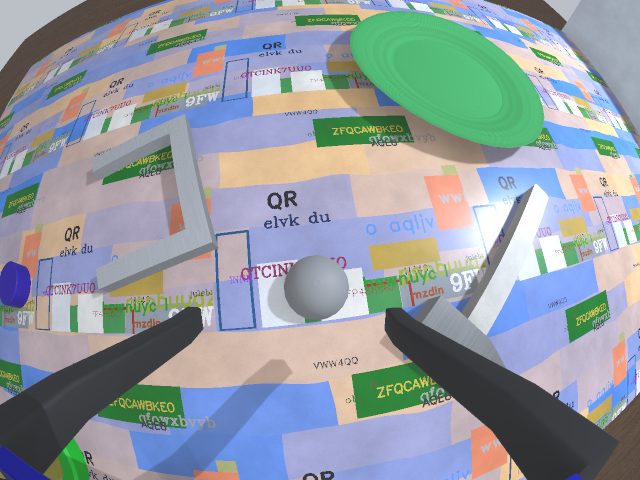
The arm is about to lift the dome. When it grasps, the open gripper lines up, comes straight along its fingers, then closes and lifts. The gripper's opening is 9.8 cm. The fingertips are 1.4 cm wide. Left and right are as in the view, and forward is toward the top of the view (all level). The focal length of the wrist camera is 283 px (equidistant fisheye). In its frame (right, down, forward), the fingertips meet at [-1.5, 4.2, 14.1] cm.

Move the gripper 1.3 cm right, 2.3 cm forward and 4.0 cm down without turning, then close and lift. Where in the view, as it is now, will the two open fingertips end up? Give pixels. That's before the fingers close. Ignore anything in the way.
[243, 289] and [388, 288]

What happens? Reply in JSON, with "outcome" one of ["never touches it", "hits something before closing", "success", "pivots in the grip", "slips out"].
{"outcome": "slips out"}

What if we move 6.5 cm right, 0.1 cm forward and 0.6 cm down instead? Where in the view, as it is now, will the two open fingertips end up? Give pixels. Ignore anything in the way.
[322, 322] and [481, 311]

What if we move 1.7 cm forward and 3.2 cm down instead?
[221, 294] and [371, 294]

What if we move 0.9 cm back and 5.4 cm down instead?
[229, 335] and [365, 335]

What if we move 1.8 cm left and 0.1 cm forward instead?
[173, 314] and [351, 318]

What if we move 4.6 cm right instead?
[285, 323] and [460, 314]

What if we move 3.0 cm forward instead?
[206, 265] and [382, 265]

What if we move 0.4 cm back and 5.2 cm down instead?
[228, 327] and [366, 327]

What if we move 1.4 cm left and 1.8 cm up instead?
[163, 314] and [364, 319]
